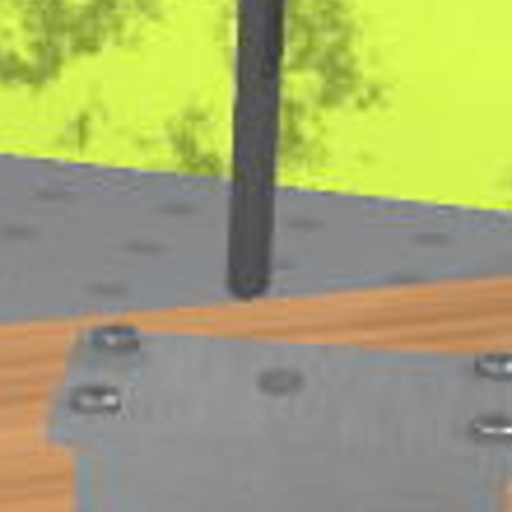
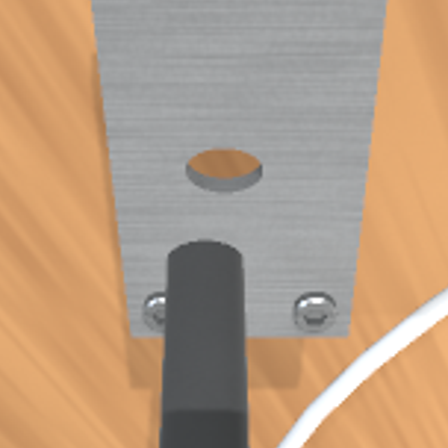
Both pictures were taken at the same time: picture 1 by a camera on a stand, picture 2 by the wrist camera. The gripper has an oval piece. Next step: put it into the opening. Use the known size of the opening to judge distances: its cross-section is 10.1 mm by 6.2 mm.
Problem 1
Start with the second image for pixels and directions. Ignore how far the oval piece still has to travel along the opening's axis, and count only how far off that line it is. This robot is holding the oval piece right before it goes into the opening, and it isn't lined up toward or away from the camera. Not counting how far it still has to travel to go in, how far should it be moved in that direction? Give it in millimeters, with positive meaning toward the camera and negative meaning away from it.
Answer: +4.9 mm
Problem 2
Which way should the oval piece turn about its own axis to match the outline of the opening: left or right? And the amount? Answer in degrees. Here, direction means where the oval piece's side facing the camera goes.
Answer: 0°
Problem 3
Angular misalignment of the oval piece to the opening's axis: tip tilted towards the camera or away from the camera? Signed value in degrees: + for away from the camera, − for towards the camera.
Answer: 0
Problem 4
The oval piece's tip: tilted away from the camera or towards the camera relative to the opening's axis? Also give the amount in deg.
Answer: 0°
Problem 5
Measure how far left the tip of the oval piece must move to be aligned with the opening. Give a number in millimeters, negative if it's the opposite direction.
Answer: -2.1
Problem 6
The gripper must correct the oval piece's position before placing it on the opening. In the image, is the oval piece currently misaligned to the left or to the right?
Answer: To the left
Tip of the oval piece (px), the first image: [248, 287]
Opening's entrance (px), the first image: [279, 381]
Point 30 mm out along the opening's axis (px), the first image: [291, 157]
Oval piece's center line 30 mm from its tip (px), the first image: [259, 61]
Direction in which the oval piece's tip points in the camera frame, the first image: [-0.04, 0.94, 0.33]
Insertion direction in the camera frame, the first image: [-0.04, 0.95, 0.32]
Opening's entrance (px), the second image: [224, 171]
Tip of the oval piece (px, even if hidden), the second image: [205, 258]
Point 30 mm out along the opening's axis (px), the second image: [221, 323]
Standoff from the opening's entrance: 11.6 mm
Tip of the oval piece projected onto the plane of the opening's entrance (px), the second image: [207, 204]
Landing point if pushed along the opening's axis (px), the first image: [244, 372]
